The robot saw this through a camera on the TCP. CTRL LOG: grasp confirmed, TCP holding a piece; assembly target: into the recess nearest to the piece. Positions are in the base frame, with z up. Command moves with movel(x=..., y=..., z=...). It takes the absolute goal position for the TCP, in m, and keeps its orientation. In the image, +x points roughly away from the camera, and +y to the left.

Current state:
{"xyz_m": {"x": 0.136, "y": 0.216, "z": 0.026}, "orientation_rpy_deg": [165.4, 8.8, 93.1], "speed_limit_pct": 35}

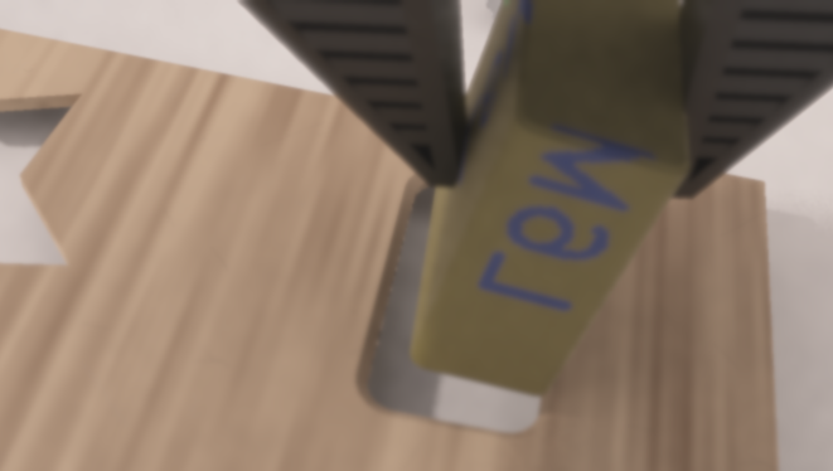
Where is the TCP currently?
{"x": 0.136, "y": 0.216, "z": 0.026}

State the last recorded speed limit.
35%
